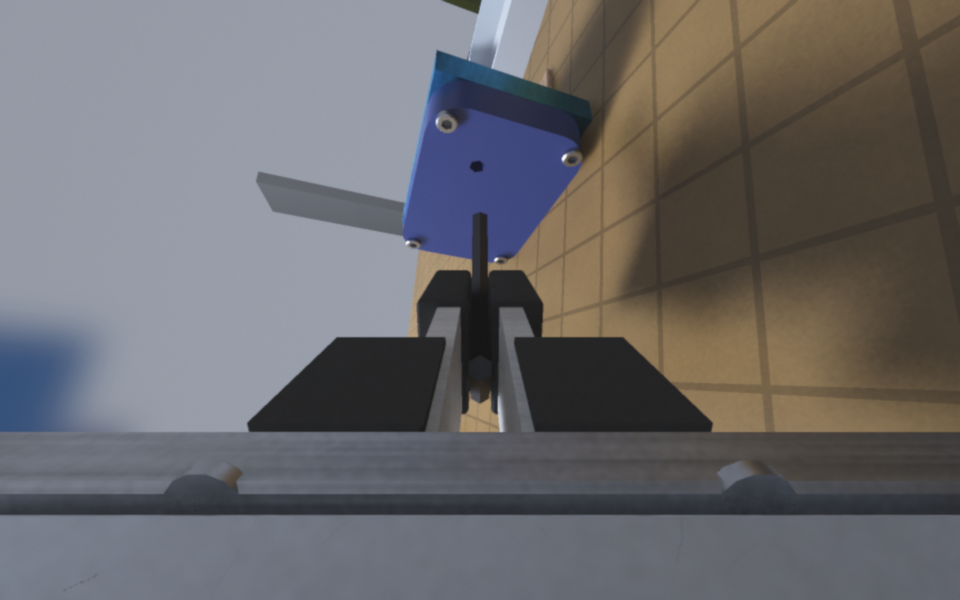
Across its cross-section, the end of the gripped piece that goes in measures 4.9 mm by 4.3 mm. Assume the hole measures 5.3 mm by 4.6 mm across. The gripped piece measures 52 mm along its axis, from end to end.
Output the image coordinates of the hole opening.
(477, 166)
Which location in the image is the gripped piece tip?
(480, 216)
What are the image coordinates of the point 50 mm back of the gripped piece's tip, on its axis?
(480, 390)
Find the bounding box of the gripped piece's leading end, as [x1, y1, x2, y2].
[472, 211, 487, 221]
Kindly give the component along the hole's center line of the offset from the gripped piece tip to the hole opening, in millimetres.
24 mm
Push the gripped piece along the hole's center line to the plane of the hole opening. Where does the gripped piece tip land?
(480, 156)
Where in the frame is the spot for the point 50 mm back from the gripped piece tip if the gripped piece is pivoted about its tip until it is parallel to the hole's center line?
(478, 391)
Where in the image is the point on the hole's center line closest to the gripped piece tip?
(476, 225)
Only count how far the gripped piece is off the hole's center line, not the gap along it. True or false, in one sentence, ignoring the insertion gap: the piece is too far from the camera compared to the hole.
False, it is not too far from the camera.
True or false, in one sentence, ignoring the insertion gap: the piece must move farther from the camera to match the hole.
True, it must move farther from the camera.
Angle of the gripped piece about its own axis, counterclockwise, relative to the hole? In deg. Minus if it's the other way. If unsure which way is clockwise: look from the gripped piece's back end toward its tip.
17.9
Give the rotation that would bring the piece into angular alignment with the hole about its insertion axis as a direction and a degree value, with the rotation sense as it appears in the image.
clockwise 17.9 deg
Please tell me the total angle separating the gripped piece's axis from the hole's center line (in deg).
1.0°
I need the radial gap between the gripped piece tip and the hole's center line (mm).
4 mm
